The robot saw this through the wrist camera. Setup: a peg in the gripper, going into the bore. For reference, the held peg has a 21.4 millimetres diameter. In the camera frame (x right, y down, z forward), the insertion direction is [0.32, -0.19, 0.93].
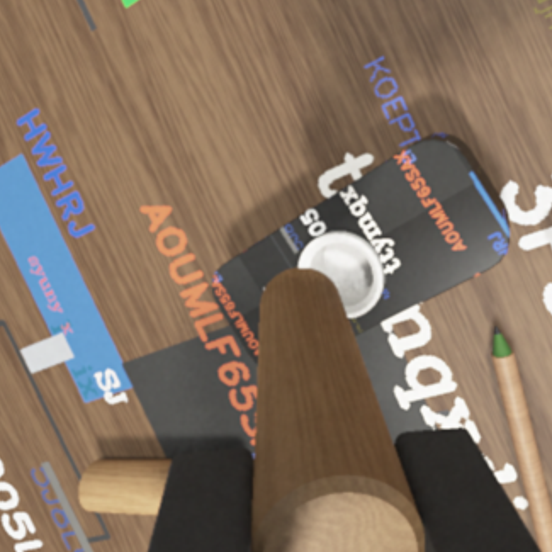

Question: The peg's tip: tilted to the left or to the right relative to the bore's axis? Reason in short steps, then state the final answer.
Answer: Tip at (300, 304)
50 mm back along its center line: (317, 414)
If it were straight, that would be at (199, 412)
The difference has a component of 109.8 px to the right
At about 5.25 px/mm, that's 109.8 / 5.25 = 20.9 mm
Its tail end leans asin(20.9 / 50) = 25° that way, so its tip points to the left
=> Left
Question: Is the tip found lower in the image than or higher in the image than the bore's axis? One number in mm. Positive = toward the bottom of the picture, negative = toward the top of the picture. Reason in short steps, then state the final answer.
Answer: Tip at (300, 304), bore at (338, 276)
Gap along the axis ≈ 33.1 mm
Pushed straight in, it lands at (337, 264)
Its miss has a component of 12.4 px toward the top of the picture
Scale that way ≈ 2.93 px/mm
Offset = 12.4 / 2.93 = 4.2 mm
=> -4.2
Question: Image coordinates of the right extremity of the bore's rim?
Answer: (372, 280)
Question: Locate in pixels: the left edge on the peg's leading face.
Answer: (265, 305)
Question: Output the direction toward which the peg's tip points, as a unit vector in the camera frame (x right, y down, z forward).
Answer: [-0.10, -0.17, 0.98]
